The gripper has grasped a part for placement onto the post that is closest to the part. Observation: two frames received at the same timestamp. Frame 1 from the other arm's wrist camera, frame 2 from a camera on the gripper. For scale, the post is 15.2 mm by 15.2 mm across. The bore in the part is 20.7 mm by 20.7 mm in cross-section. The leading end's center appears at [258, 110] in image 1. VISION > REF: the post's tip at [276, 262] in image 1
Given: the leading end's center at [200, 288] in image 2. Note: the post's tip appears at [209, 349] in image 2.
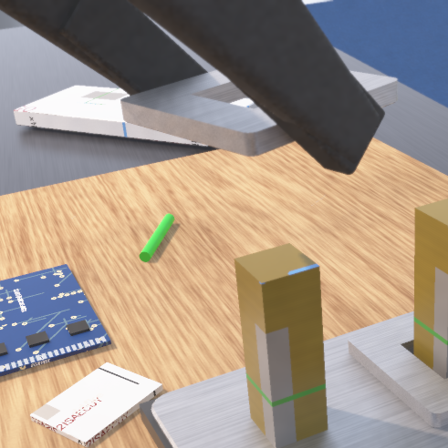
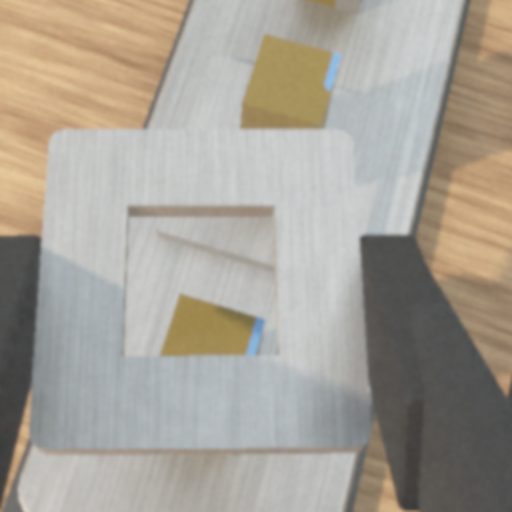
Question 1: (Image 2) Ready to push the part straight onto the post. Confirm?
No. Turn the part 17 degrees clockwise, as seen from its rear end. Then push it straight on.

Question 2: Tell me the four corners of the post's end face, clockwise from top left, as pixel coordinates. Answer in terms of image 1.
[234, 258], [289, 242], [319, 265], [261, 283]

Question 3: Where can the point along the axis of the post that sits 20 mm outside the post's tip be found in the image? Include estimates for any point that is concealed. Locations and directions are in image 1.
[270, 183]

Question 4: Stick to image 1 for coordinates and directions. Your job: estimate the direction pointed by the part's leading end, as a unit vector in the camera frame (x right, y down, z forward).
[0.09, 0.88, 0.46]

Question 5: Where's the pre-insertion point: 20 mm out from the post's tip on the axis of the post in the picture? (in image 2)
[210, 317]

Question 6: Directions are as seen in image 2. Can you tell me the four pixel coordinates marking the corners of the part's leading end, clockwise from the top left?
[53, 142], [348, 142], [368, 453], [31, 455]

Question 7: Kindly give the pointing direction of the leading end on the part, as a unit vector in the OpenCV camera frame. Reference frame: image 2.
[-0.02, 0.49, 0.87]

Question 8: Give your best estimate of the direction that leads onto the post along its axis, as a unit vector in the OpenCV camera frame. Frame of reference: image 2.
[-0.02, 0.49, 0.87]

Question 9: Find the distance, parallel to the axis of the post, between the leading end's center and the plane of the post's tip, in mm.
37 mm

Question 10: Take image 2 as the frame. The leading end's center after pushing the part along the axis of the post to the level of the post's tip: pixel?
[200, 352]

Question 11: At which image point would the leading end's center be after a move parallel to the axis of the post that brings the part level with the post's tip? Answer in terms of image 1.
[270, 261]

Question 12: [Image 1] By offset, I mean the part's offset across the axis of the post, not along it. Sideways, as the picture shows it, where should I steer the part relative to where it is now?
Further right

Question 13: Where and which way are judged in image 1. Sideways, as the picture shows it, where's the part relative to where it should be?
Too far left
